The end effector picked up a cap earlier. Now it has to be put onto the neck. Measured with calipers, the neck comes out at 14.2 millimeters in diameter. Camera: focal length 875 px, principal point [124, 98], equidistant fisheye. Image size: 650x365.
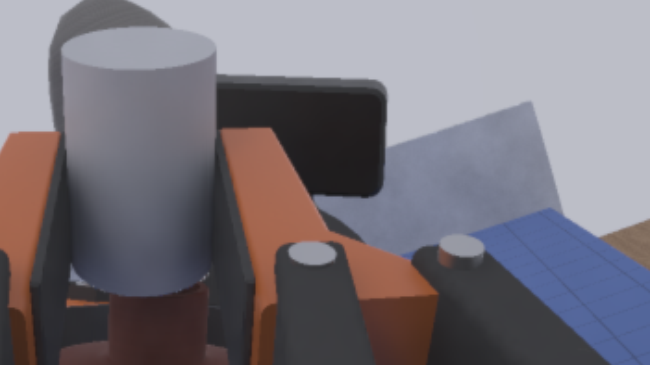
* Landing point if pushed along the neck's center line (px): [141, 286]
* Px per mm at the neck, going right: 7.0
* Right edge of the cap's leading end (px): [212, 260]

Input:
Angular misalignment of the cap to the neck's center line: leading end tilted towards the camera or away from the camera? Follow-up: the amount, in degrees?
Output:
19.1° away

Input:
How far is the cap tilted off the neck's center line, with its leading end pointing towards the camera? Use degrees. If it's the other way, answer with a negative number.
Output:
-19.1
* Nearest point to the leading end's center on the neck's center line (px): [160, 259]

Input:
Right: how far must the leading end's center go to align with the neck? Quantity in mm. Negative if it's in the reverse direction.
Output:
2.6
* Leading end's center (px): [142, 260]
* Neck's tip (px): [159, 285]
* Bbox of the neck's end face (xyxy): [109, 274, 208, 296]
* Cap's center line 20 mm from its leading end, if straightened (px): [147, 118]
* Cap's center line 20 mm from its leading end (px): [140, 128]
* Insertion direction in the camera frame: [-0.03, 1.00, 0.01]

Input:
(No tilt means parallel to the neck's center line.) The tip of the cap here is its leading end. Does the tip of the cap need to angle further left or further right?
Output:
Further left

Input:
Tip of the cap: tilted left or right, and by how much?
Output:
Right by 2.3°
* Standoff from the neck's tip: 3.8 mm
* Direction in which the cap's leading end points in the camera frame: [0.02, 0.94, 0.33]
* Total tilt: 19.3°
